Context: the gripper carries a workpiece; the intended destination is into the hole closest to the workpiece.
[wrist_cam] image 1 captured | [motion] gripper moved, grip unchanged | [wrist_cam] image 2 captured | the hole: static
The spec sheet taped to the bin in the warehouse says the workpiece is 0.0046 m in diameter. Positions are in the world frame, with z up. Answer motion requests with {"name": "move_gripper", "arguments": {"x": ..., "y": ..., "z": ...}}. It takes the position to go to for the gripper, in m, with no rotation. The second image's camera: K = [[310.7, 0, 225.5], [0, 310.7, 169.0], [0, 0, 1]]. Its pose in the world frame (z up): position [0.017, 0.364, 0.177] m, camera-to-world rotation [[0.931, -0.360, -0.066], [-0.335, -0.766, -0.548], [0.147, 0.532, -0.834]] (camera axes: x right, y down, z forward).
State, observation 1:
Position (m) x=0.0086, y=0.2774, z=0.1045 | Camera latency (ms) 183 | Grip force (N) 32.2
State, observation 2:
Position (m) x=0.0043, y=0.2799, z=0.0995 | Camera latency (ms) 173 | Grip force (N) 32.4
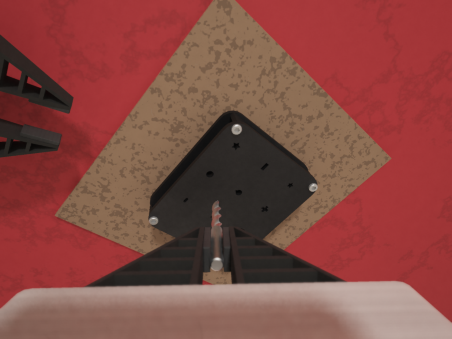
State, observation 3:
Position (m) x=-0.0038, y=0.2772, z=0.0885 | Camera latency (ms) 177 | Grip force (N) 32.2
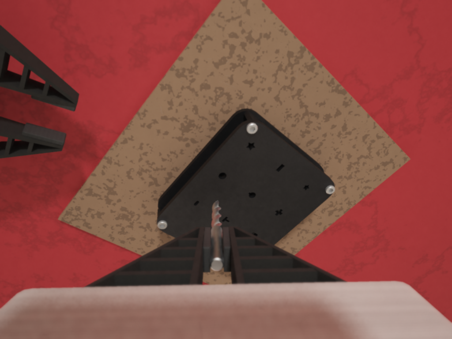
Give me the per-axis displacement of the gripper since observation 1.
x=-0.0124, y=-0.0002, z=-0.0160
